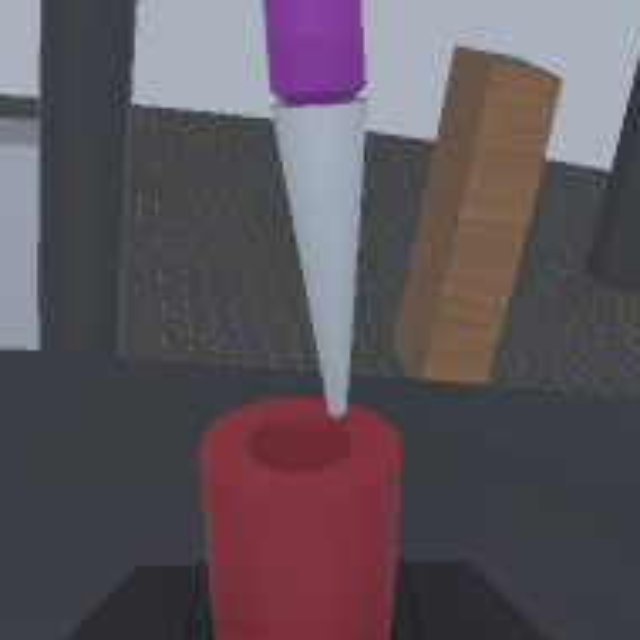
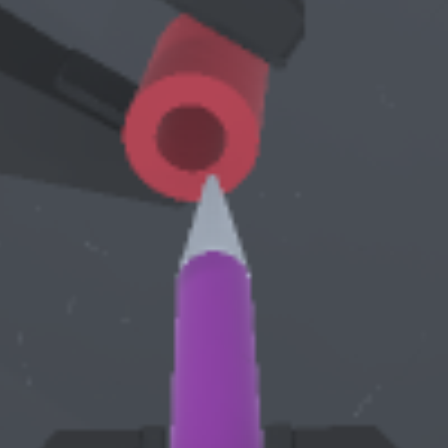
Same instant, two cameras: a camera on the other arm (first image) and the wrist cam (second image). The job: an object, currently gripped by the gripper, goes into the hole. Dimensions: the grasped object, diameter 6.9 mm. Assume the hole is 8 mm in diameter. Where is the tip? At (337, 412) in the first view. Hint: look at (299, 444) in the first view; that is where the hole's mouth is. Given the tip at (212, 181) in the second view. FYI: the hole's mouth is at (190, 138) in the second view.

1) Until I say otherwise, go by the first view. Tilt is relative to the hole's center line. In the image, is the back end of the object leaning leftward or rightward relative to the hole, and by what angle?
Leftward, 3°
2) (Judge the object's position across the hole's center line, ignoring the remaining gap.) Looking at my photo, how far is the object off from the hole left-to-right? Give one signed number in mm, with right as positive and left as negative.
+2.9 mm
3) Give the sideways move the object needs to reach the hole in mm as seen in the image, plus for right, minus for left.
-2.9 mm
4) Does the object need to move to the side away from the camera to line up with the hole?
No
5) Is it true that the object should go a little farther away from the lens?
No
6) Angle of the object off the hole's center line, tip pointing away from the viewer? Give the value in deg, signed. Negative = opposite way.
-4
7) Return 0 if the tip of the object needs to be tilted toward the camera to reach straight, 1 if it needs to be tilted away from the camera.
1
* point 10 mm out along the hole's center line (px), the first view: (297, 320)
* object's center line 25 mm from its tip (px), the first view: (318, 91)
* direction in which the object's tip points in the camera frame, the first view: [0.08, 0.92, 0.40]
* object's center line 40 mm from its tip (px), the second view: (215, 364)
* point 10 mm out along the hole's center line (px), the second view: (181, 172)
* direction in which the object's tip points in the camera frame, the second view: [0.05, -0.38, 0.92]
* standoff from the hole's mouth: 0.2 mm
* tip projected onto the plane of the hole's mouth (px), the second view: (212, 180)
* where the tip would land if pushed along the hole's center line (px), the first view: (337, 413)
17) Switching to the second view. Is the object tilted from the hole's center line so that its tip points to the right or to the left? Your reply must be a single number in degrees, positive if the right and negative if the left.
-5
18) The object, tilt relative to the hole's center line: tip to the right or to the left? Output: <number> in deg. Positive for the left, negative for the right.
5
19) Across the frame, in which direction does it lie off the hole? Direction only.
right
